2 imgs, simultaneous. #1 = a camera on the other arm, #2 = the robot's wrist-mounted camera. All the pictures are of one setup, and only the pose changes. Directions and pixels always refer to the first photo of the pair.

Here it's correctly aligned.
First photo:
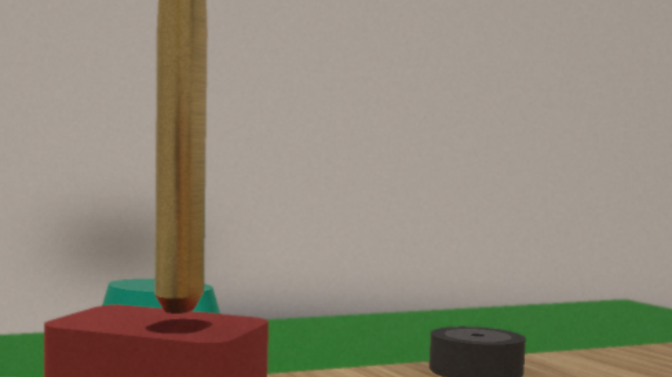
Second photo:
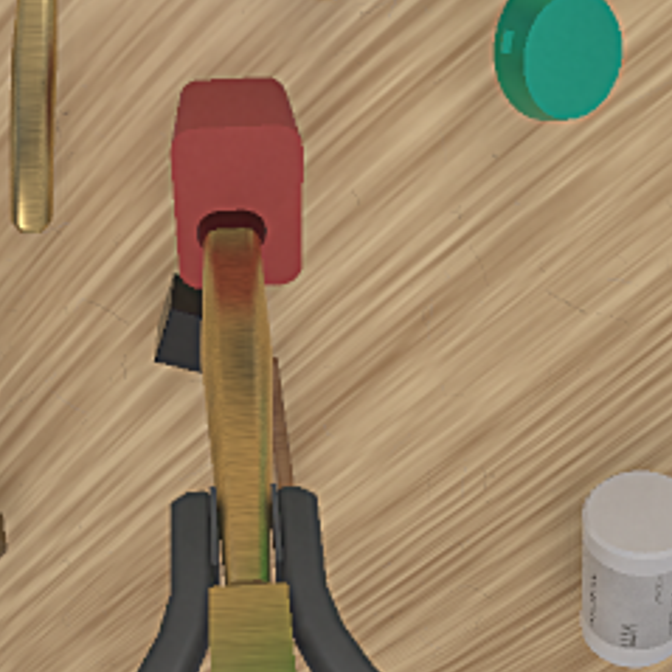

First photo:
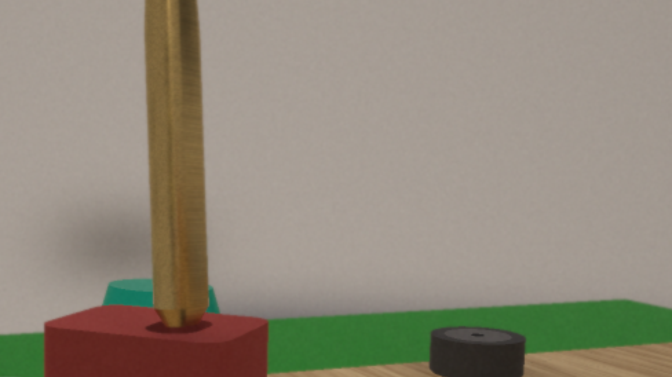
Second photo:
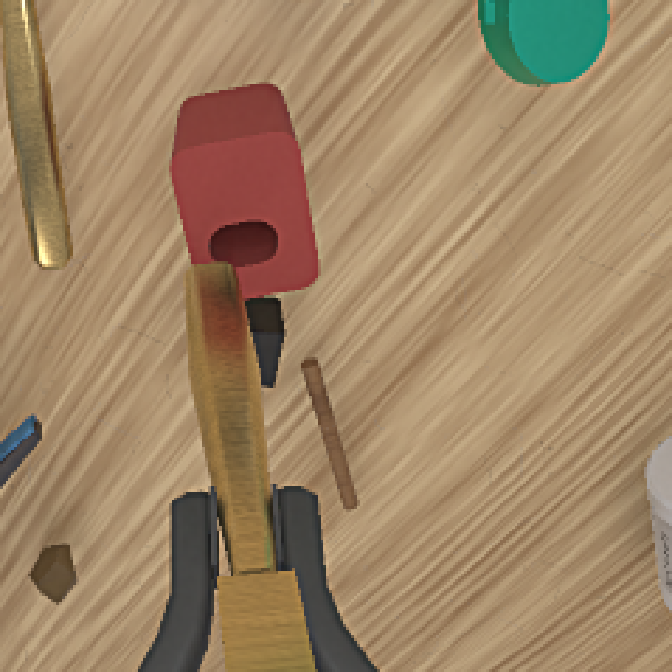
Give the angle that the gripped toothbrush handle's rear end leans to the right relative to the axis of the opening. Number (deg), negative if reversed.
-2.5

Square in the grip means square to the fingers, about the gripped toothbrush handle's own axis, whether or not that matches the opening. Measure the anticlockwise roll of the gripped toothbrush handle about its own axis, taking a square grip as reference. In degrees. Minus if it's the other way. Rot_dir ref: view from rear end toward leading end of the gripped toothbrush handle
0.2

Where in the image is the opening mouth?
(179, 326)

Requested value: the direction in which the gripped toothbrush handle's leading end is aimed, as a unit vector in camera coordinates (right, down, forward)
[0.03, 1.00, 0.05]

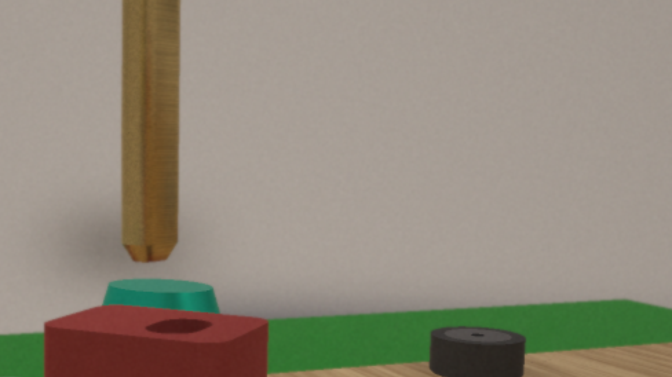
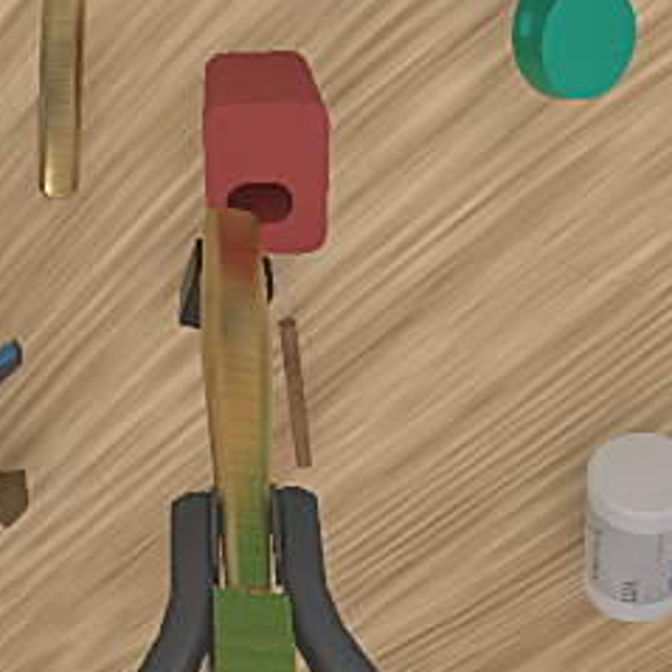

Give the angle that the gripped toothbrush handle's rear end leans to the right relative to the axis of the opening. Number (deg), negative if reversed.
0.0

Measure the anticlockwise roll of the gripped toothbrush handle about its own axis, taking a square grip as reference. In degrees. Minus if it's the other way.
-13.1

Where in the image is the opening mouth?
(179, 326)

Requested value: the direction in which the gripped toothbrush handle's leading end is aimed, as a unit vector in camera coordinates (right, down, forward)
[-0.01, 0.99, 0.15]

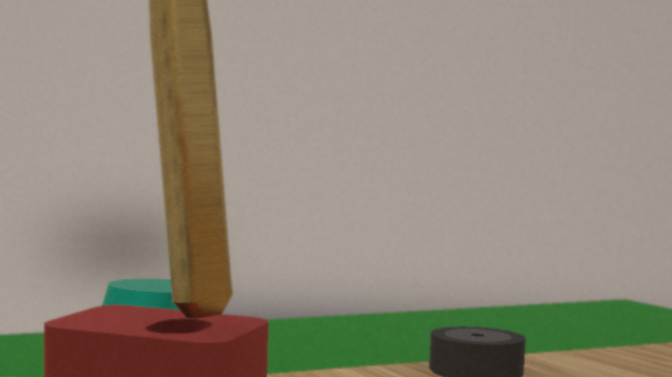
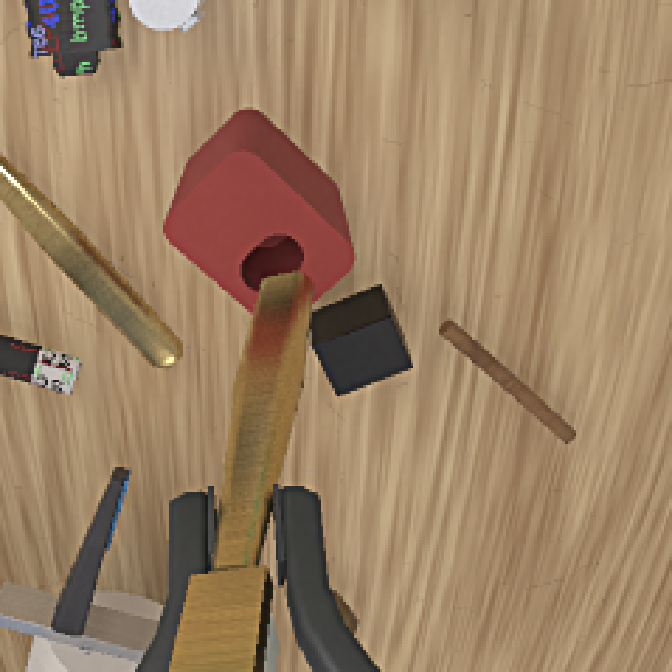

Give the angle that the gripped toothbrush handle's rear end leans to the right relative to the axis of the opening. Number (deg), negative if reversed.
-5.4

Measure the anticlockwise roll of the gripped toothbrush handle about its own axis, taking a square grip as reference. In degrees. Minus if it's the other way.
11.9

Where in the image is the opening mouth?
(179, 326)

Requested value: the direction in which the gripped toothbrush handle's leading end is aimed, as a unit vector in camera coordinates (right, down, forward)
[0.08, 0.99, 0.10]
